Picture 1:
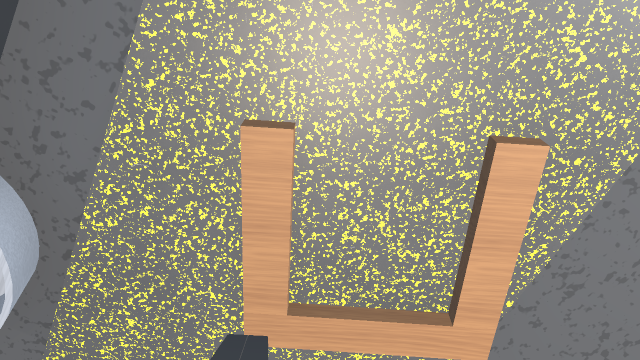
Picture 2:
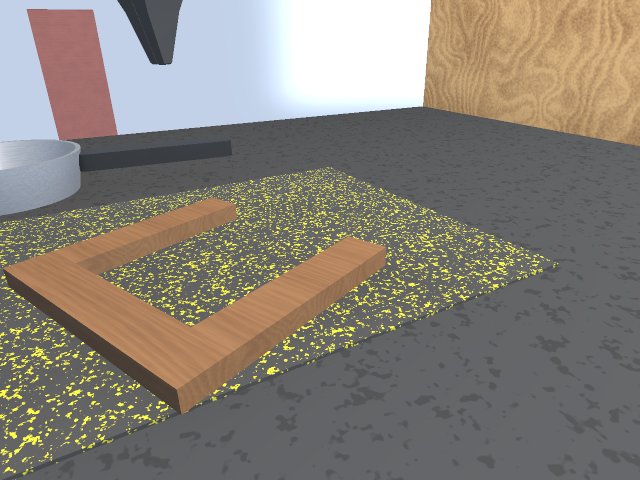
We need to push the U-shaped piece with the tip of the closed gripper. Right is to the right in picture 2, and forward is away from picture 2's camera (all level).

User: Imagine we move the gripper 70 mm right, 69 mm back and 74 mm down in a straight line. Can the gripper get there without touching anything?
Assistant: Yes.
